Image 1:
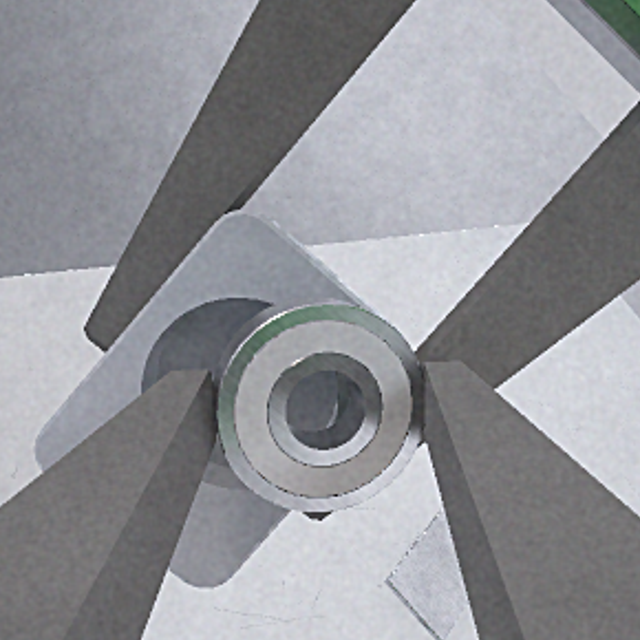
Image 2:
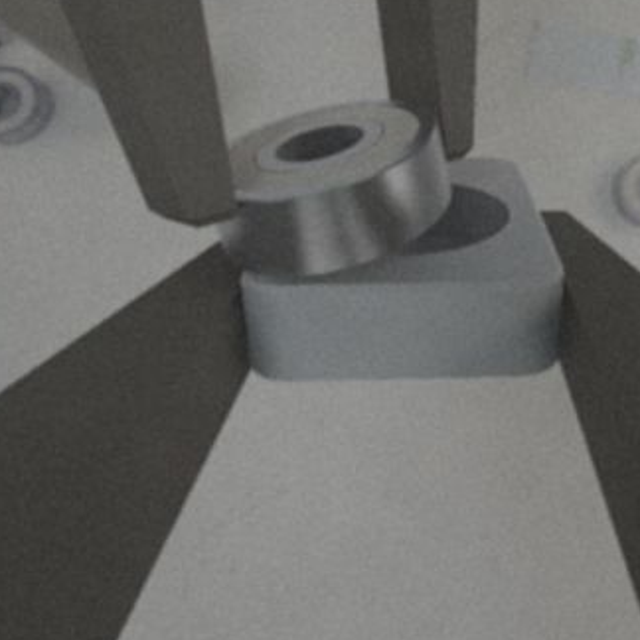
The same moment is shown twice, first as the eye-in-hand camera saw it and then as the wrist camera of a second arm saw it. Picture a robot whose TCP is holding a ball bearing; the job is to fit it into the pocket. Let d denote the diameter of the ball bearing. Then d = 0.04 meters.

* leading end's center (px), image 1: (313, 395)
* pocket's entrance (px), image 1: (240, 395)
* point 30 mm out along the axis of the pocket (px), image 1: (215, 433)
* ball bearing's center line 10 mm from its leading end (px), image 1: (322, 406)
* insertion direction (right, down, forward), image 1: [-0.04, -0.15, 0.99]
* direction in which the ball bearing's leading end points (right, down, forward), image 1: [-0.27, -0.16, 0.95]
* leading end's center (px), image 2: (339, 209)
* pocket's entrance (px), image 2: (405, 212)
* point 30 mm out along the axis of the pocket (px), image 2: (401, 56)
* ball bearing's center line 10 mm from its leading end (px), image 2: (324, 158)
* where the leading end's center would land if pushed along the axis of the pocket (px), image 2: (340, 234)
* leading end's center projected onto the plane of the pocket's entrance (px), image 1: (313, 390)
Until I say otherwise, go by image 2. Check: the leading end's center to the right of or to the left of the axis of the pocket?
left
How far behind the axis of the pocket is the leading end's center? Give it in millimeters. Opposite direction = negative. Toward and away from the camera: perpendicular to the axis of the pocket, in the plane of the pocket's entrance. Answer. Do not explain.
-10
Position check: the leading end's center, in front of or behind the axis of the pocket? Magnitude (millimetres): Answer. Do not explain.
10 mm in front
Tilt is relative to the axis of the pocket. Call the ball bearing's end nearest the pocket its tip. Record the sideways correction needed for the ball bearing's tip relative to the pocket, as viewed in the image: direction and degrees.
Left, 11°
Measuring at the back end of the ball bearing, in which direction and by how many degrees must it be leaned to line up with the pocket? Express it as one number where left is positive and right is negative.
-11°
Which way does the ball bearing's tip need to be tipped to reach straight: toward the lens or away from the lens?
Toward the lens, by 7°.
